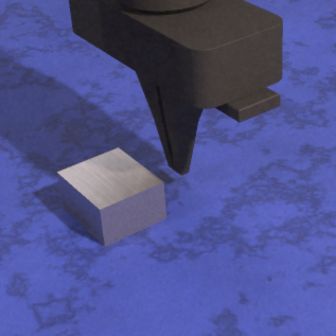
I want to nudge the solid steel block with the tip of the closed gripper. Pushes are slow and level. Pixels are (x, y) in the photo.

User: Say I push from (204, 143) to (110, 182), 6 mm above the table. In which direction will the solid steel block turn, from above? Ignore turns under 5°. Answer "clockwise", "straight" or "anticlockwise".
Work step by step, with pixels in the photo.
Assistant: In the photo, it goes mostly left.
The center of mass is at (111, 195). Projected to the push's height, it's at (112, 202).
The push's line passes above the center of mass.
Pushing left, above the center of mass, turns it counterclockwise.
Answer: anticlockwise
